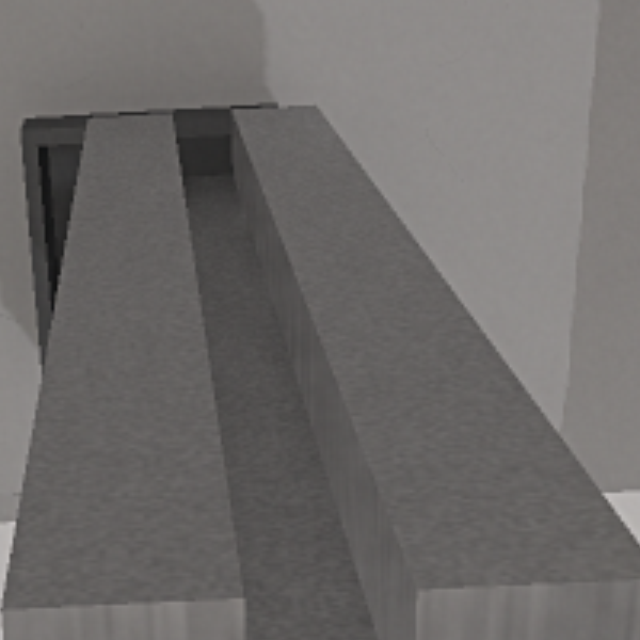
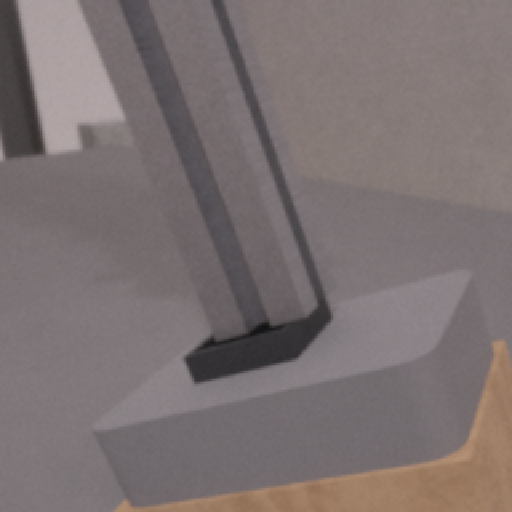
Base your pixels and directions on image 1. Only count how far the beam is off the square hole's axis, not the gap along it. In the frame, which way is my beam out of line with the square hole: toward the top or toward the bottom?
top
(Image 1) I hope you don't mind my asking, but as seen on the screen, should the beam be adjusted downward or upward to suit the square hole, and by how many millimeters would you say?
Downward, 4 mm
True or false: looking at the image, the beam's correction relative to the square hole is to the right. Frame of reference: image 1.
False
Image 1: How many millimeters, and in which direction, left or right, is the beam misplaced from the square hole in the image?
6 mm, right
